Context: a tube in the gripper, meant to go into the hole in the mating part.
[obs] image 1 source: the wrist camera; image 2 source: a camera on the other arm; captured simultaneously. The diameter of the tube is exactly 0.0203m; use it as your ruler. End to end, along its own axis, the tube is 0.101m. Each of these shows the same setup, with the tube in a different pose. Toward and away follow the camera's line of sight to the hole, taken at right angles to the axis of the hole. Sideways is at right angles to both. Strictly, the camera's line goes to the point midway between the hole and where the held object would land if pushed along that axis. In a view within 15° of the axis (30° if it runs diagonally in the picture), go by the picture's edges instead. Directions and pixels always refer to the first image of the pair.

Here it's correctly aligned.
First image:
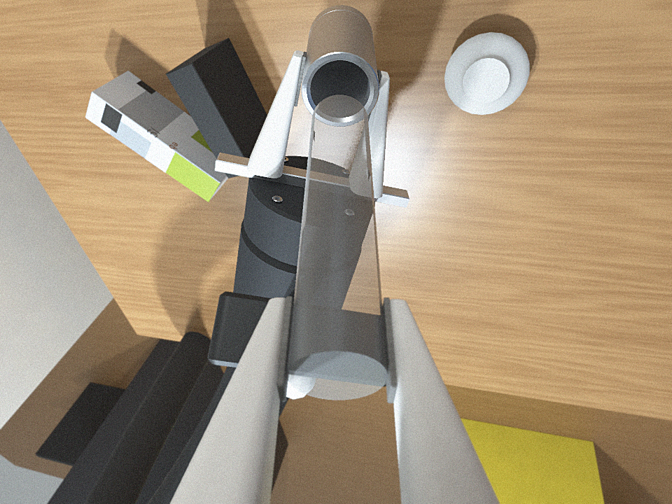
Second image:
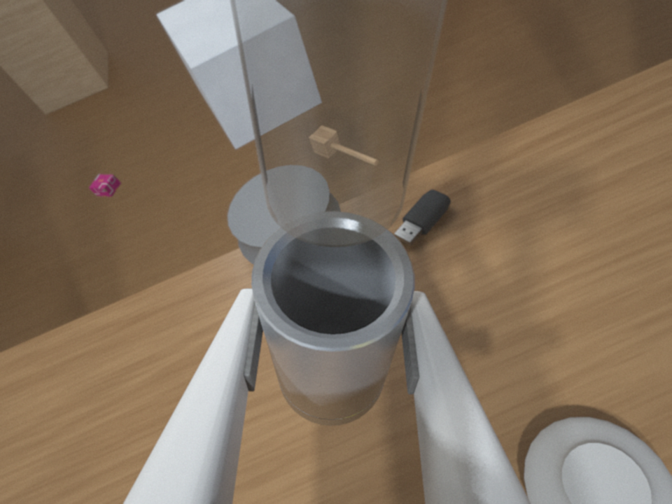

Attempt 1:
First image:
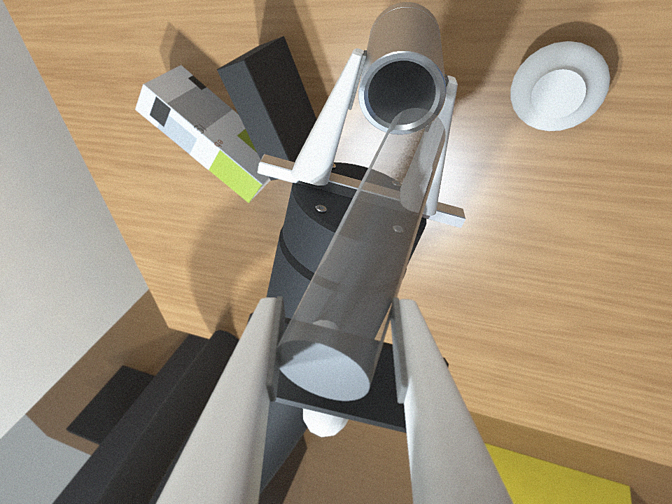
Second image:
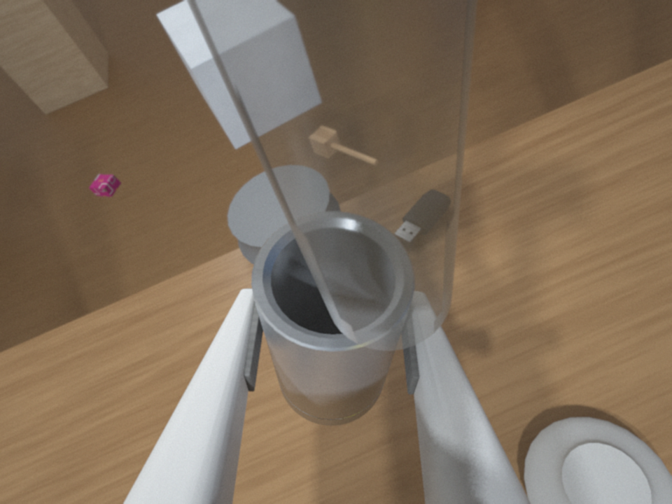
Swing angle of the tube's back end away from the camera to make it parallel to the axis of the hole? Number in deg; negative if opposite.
2

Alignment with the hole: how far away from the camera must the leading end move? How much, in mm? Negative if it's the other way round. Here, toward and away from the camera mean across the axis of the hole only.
-10.9
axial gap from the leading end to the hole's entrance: 7.1 mm

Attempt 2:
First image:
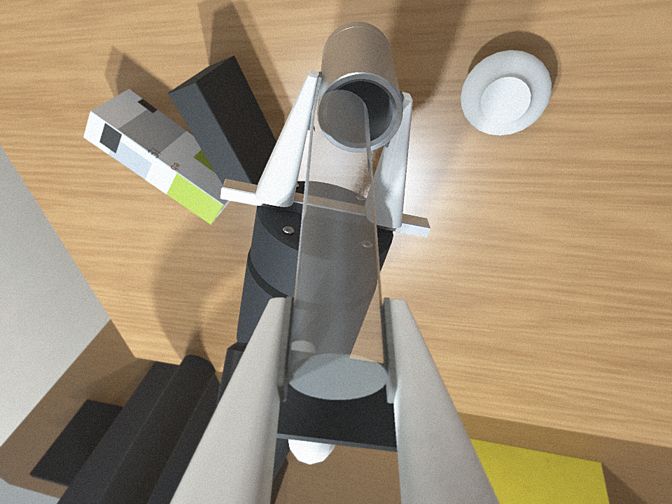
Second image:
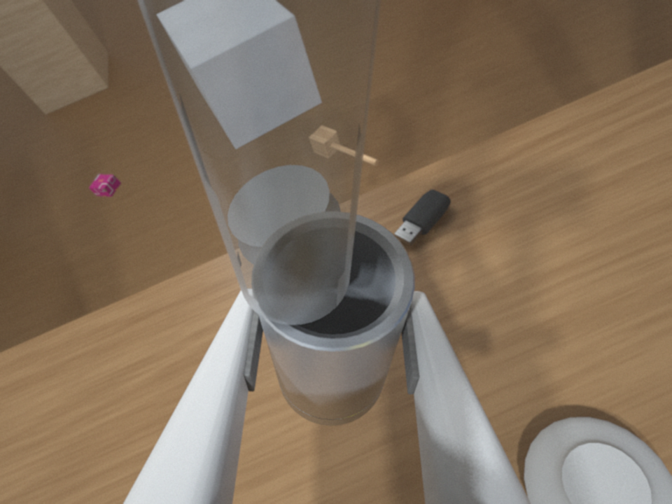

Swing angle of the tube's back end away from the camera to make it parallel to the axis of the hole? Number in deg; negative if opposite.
-3

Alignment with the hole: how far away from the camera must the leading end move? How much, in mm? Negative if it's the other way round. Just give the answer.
0.8
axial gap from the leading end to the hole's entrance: 0.6 mm

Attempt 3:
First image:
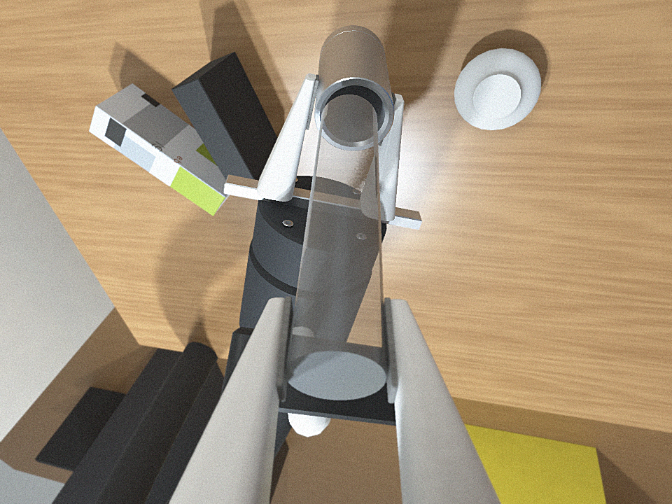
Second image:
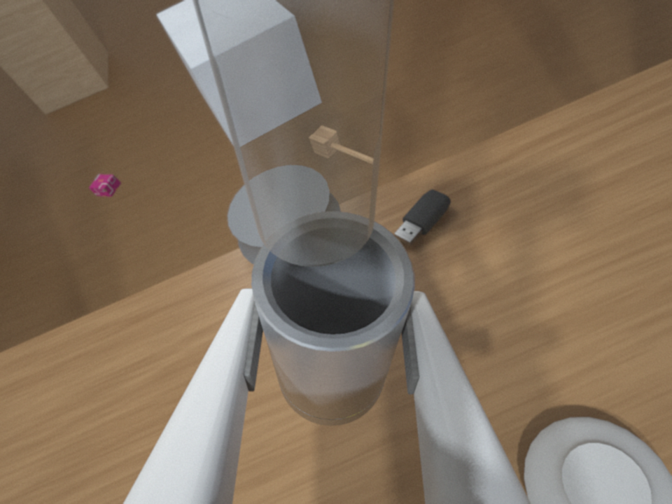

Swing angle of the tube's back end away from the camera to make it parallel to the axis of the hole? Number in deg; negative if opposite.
0

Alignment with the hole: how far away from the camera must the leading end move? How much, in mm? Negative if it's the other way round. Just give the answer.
4.8
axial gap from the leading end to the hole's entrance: 10.6 mm

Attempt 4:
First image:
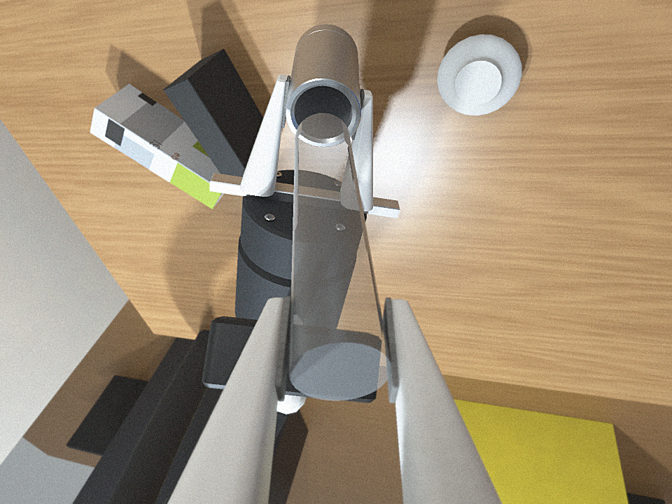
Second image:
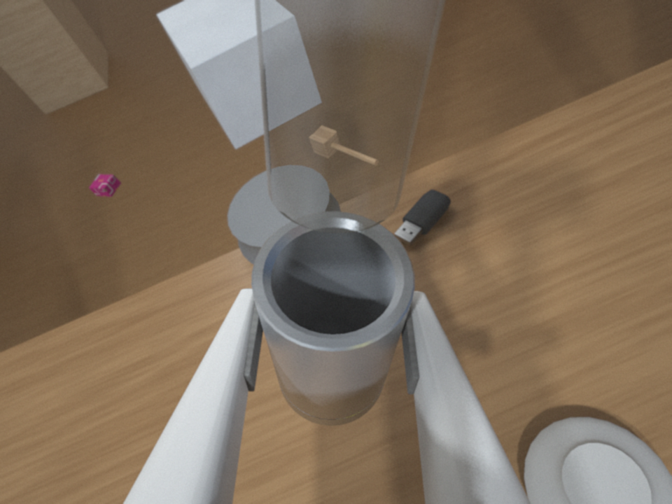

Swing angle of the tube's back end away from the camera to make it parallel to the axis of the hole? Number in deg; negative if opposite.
7

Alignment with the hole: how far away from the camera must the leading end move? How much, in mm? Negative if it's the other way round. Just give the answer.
2.5
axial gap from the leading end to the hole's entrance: 19.9 mm

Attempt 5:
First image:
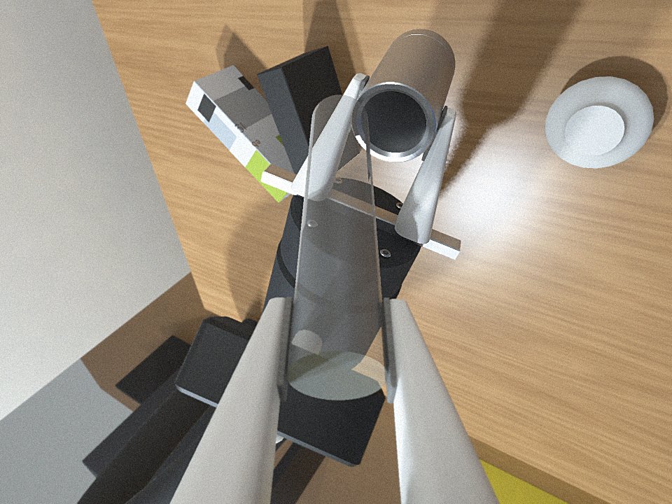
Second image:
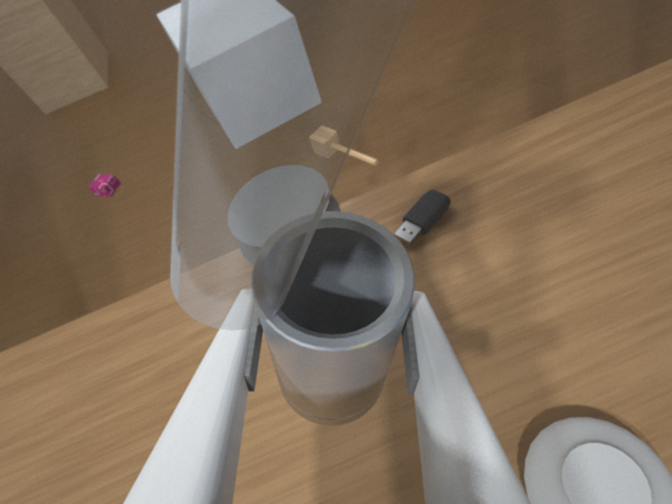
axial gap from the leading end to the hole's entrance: 2.9 mm
